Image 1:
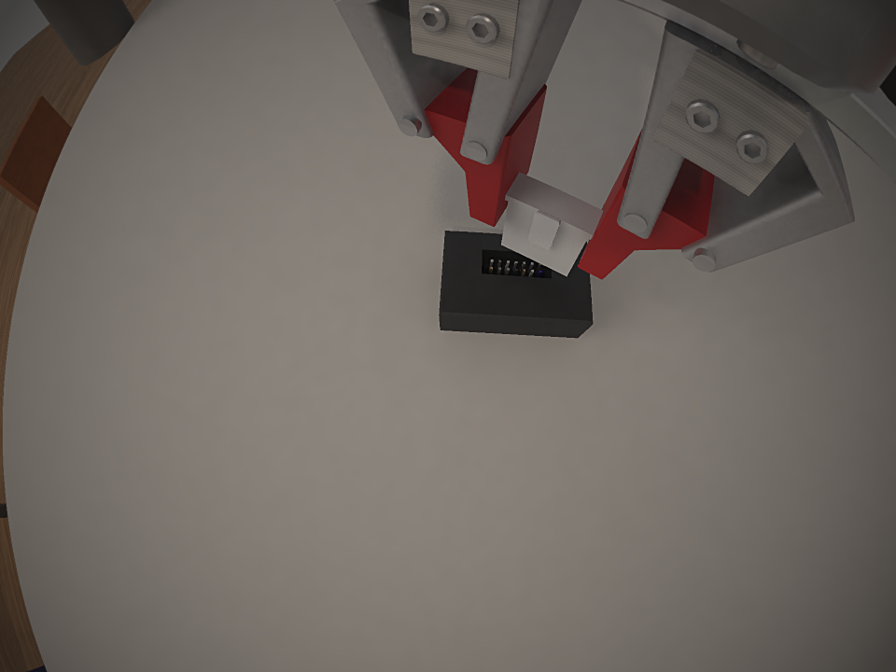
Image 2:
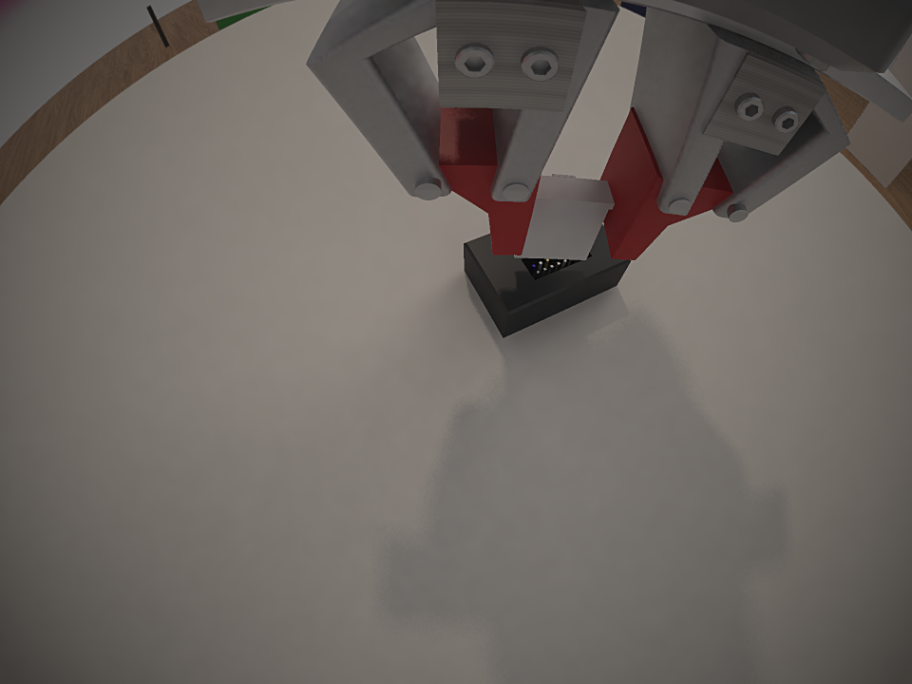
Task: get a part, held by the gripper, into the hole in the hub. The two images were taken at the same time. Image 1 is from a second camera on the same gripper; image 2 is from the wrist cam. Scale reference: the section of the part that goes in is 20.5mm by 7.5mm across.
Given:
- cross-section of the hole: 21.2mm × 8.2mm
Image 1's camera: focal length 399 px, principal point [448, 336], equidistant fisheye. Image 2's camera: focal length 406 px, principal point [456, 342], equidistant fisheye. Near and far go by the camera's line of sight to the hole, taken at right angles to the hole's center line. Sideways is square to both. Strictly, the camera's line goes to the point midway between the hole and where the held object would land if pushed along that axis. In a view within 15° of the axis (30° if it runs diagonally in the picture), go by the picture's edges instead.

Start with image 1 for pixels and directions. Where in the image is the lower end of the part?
[538, 250]
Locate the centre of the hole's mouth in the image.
[517, 263]
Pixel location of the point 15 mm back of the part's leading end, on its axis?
[548, 222]
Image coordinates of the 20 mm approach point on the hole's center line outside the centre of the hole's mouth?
[528, 229]
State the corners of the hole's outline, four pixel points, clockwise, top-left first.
[482, 249], [550, 254], [551, 278], [481, 273]
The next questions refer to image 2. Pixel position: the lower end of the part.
[549, 248]
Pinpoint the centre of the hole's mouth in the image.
[557, 257]
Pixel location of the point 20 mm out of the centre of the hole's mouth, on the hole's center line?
[570, 214]
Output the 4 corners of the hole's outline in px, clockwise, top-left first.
[520, 259], [577, 236], [592, 256], [534, 280]
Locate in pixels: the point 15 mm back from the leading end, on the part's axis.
[560, 213]
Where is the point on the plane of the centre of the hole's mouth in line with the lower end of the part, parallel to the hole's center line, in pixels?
[544, 264]
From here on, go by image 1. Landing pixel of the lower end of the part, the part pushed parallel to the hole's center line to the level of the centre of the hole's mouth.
[533, 263]
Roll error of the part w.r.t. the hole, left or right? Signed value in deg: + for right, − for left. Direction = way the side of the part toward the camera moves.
-25.4
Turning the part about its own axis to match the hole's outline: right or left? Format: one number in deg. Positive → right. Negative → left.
25.4
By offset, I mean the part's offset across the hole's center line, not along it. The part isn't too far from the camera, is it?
Yes, it is.
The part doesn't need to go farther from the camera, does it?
No, it doesn't.
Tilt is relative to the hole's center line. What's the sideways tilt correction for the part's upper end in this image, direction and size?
Right, 2.0°
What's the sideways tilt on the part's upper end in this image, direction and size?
Left, 2.0°
